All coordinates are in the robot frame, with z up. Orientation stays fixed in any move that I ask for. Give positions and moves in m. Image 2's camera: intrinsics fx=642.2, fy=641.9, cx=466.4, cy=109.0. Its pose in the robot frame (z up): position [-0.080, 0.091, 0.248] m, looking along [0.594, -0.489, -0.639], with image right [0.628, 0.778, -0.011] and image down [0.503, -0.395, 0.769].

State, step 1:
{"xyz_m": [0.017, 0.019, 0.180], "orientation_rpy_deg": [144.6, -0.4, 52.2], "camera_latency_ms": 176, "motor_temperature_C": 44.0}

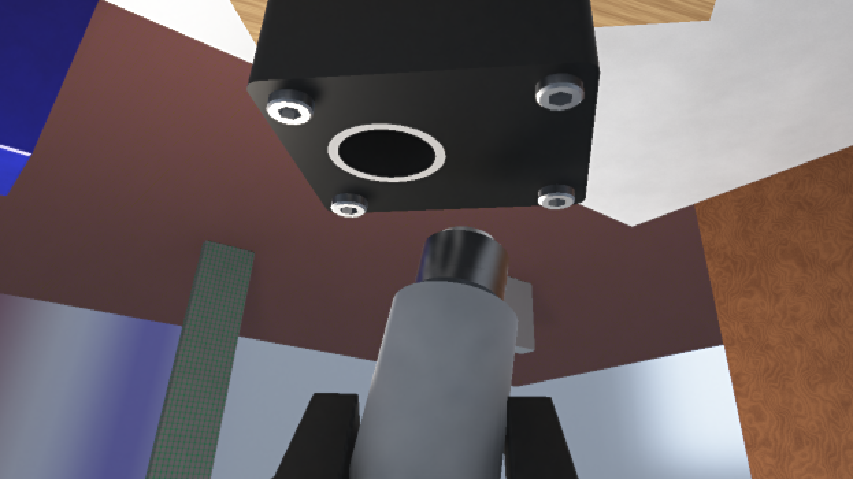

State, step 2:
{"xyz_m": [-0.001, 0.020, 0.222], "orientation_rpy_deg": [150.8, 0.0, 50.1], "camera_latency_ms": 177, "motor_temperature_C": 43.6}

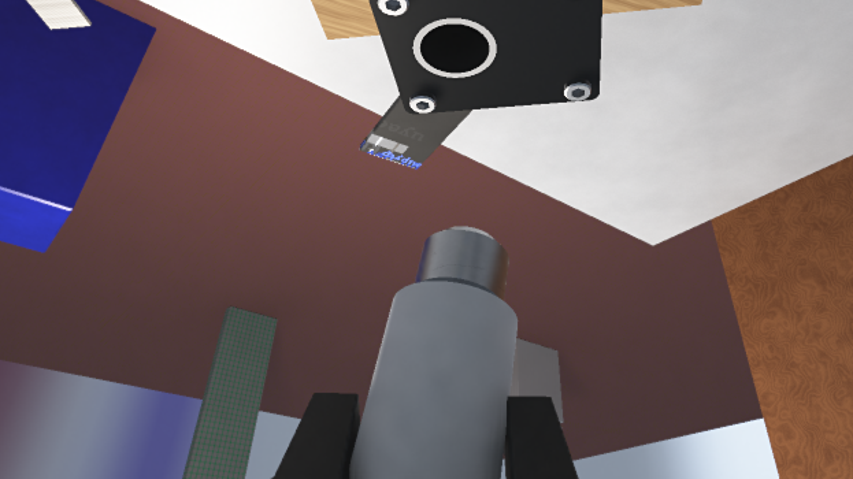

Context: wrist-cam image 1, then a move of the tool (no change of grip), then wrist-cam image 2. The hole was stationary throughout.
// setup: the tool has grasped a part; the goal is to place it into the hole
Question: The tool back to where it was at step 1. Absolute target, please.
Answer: [0.017, 0.019, 0.180]
